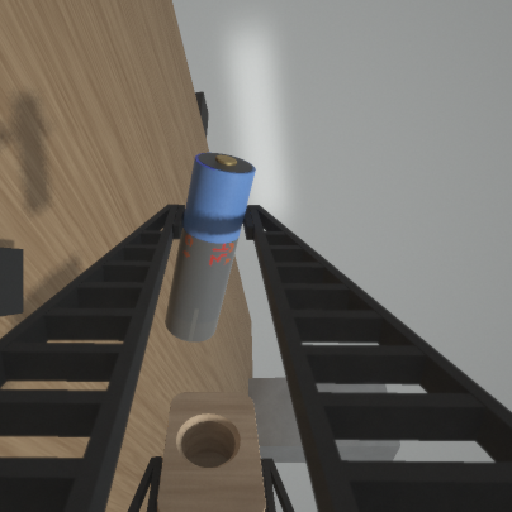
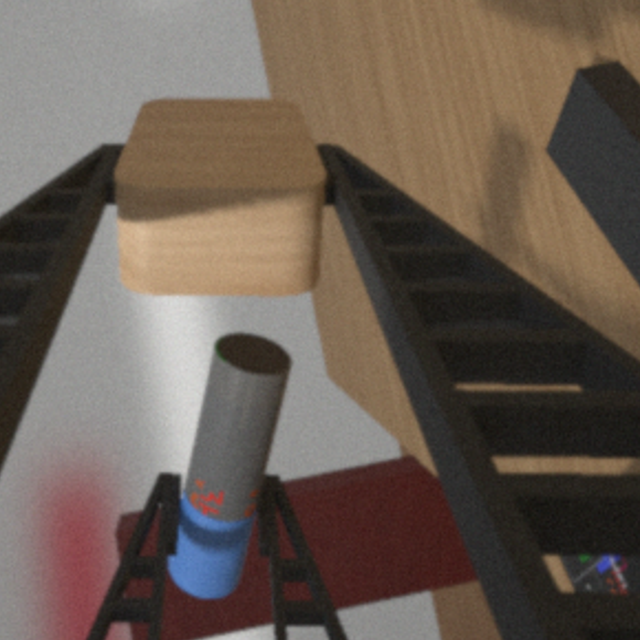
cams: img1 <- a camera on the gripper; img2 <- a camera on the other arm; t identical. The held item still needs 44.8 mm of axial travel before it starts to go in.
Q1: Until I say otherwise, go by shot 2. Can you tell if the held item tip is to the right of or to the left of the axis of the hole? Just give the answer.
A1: right
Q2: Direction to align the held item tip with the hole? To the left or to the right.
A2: left
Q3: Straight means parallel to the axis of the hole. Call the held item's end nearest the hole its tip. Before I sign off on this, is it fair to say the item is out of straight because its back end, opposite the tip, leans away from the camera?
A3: No
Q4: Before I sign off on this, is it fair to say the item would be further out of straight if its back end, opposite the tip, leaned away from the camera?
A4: No
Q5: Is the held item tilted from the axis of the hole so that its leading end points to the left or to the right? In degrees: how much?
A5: 11° right
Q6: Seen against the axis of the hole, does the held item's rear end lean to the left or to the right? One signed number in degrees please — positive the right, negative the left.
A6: -11
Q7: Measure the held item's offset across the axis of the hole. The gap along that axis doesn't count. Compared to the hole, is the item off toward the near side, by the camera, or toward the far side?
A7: Toward the far side, 14.3 mm.
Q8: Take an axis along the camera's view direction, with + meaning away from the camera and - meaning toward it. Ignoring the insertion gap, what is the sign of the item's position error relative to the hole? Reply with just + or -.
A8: +
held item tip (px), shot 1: [190, 324]
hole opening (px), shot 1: [208, 439]
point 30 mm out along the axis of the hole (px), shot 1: [208, 378]
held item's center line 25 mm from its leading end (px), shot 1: [201, 273]
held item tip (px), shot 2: [253, 352]
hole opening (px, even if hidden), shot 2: [226, 220]
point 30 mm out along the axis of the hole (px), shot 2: [225, 335]
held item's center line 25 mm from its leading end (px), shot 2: [234, 433]
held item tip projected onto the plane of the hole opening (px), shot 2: [257, 195]
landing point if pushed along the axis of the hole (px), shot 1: [191, 411]
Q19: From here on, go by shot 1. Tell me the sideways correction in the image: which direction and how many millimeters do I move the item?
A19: Right, 7.0 mm
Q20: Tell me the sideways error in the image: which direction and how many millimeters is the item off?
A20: Left, 7.0 mm
